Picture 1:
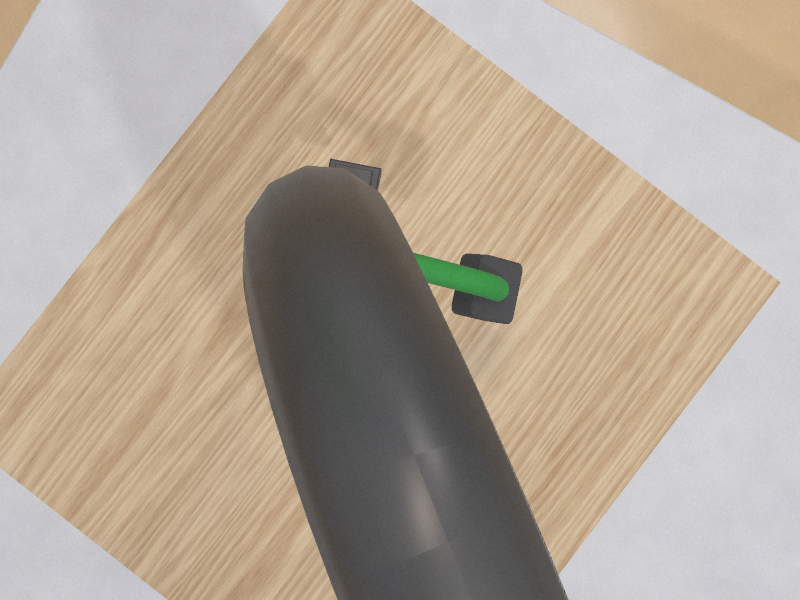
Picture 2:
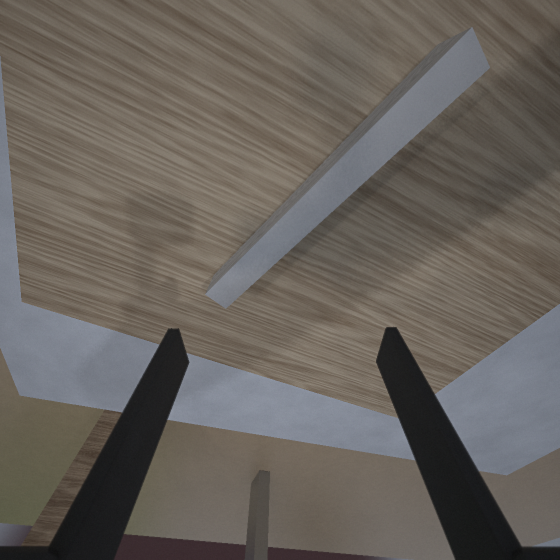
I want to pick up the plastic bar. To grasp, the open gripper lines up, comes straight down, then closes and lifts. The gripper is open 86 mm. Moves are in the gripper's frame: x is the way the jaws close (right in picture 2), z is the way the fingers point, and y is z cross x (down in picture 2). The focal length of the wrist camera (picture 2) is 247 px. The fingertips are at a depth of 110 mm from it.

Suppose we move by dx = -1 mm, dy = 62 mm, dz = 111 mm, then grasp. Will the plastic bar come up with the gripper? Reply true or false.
false
